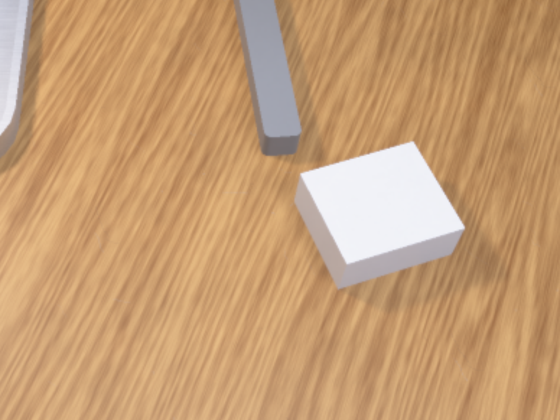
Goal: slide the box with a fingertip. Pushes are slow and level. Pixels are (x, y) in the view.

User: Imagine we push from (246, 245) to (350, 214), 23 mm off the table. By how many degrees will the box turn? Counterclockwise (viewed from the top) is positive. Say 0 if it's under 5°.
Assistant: 0

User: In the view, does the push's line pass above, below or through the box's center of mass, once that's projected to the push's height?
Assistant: Through it

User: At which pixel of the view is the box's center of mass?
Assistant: (376, 214)

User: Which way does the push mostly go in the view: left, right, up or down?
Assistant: right
